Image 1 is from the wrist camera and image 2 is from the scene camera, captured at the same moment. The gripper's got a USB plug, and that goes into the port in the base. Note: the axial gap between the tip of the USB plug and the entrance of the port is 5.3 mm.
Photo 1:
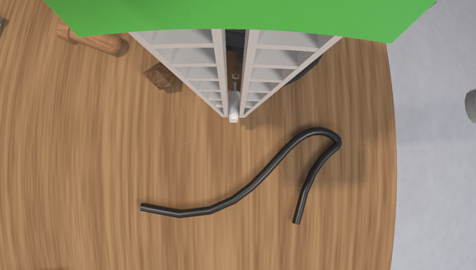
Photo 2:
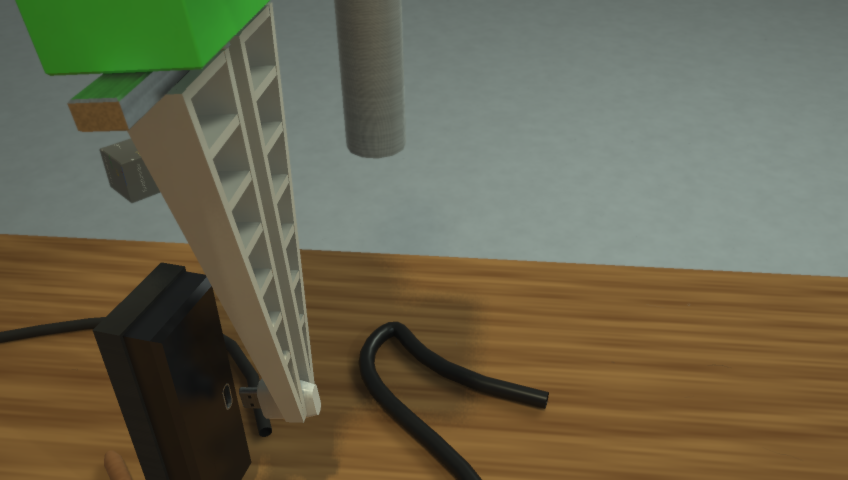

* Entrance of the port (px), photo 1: (235, 76)
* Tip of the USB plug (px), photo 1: (234, 83)
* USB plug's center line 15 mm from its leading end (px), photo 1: (233, 106)
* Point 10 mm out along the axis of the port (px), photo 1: (232, 91)
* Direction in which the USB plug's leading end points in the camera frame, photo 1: [0.02, -0.99, 0.17]
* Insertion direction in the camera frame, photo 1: [0.16, -0.98, 0.10]
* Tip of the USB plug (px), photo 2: (242, 397)
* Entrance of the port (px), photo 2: (227, 396)
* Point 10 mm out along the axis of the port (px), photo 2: (256, 402)
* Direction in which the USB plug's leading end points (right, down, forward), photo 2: [-0.99, 0.00, 0.15]
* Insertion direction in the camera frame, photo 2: [-0.96, -0.14, 0.23]
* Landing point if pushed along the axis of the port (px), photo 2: (227, 394)
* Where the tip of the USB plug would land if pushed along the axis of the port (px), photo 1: (235, 76)
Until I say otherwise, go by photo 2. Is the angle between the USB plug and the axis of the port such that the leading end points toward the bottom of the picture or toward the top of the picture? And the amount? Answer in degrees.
9 deg down
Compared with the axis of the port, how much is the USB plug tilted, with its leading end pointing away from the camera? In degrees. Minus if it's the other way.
-2
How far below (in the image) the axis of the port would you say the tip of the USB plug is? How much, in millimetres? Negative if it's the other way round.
-0.6
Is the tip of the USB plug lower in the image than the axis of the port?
No
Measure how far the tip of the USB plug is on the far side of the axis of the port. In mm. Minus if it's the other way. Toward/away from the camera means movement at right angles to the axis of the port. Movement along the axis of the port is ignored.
-0.6
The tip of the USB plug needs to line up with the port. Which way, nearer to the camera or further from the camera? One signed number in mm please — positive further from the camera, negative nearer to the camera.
0.6
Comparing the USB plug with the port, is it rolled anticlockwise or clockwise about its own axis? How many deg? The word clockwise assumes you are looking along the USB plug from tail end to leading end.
2 deg anticlockwise
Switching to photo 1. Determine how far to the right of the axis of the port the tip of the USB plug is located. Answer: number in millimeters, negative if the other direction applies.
0.1
